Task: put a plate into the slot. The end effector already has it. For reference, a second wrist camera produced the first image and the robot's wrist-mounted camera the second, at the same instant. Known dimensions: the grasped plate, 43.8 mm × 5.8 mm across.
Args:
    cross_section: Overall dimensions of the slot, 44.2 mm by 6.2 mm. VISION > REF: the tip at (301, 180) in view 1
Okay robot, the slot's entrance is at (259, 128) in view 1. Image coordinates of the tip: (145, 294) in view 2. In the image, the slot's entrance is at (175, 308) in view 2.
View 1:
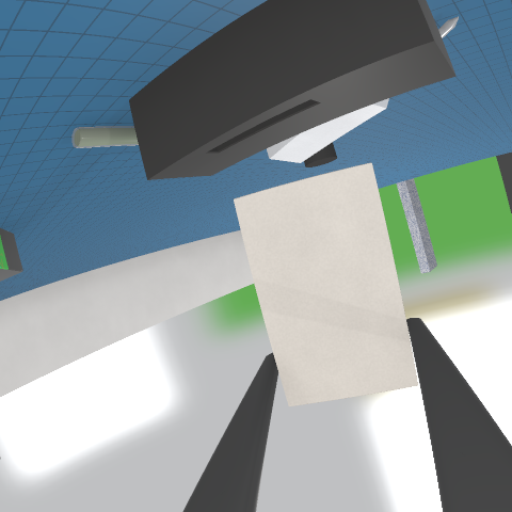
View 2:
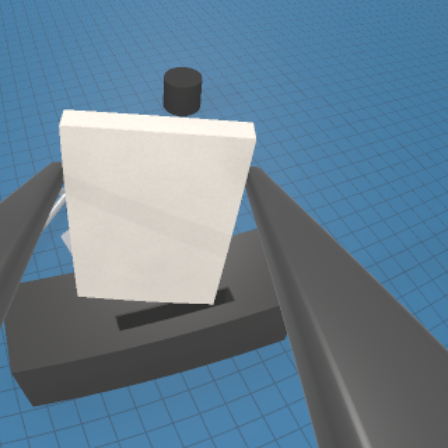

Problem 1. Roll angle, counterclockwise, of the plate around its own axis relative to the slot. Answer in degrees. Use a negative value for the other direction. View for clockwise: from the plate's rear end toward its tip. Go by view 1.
-18
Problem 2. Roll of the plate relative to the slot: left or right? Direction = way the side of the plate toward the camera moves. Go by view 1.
right
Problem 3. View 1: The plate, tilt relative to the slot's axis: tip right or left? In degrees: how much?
3° right
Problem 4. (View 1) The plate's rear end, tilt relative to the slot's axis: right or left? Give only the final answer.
left
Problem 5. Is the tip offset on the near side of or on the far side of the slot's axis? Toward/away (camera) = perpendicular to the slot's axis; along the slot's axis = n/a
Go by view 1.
near side
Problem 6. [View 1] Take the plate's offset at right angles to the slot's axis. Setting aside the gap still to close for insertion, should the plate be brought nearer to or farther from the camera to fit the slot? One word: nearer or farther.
farther
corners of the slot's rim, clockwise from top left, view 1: (207, 152), (310, 100), (319, 103), (218, 152)
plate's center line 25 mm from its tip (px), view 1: (320, 259)
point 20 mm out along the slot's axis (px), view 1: (275, 182)
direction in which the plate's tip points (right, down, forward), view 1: [-0.23, -0.95, -0.21]
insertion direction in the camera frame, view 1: [-0.28, -0.94, -0.20]
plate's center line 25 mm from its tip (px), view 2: (149, 248)
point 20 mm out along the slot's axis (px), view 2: (177, 279)
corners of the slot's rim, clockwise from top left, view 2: (116, 315), (227, 287), (233, 300), (120, 329)
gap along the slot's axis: 23.5 mm
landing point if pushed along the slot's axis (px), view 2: (147, 327)
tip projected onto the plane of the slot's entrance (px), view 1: (281, 111)
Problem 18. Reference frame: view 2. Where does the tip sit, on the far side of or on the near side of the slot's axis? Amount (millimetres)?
8.4 mm to the near side
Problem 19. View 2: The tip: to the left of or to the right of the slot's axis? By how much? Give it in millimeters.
10.4 mm left
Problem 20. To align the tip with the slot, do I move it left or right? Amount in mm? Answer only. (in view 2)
10.4 mm right
